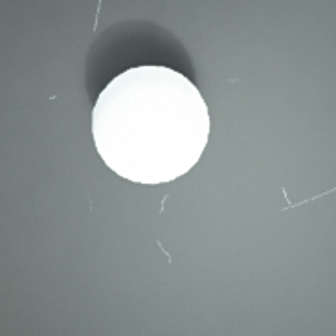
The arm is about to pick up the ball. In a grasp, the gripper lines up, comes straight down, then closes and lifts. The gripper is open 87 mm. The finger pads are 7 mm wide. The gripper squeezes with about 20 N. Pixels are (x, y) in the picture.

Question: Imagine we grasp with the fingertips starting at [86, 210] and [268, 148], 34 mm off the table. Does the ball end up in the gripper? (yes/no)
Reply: no
